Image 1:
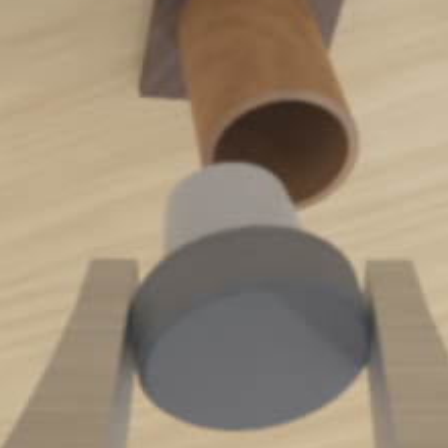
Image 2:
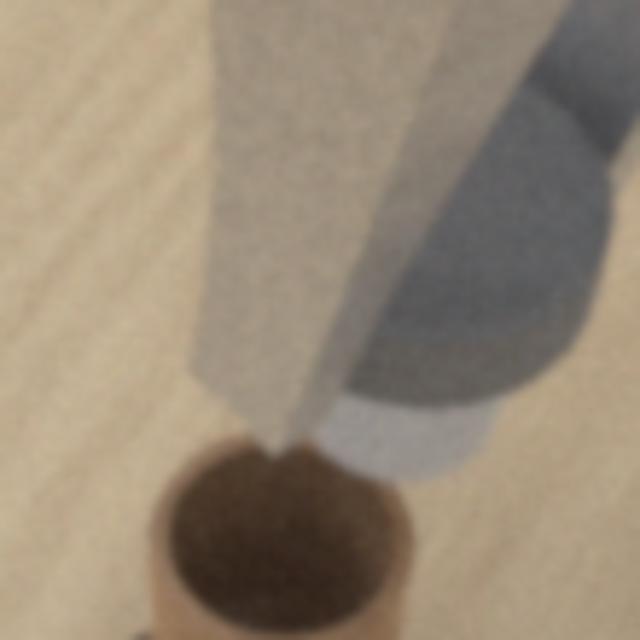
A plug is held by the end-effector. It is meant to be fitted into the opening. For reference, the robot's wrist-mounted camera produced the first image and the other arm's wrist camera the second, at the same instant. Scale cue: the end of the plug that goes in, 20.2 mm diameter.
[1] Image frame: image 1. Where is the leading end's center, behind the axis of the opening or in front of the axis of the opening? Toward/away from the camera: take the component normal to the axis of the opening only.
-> In front
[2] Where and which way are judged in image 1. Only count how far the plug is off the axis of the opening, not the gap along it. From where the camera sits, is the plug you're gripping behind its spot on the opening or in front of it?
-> In front
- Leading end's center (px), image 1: [226, 211]
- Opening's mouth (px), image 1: [281, 155]
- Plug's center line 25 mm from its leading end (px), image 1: [255, 354]
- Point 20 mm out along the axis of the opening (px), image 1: [307, 249]
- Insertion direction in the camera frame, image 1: [-0.16, -0.70, 0.70]
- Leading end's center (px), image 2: [399, 400]
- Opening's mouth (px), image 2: [282, 537]
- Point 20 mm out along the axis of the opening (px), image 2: [292, 406]
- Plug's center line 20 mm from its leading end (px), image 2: [422, 246]
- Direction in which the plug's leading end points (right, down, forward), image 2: [-0.03, 0.48, 0.88]
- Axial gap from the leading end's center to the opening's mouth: 14.3 mm
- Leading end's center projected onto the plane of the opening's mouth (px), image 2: [385, 493]
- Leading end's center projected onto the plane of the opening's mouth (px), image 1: [212, 145]
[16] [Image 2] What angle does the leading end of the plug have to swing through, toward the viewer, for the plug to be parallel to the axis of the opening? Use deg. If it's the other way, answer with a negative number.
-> 0
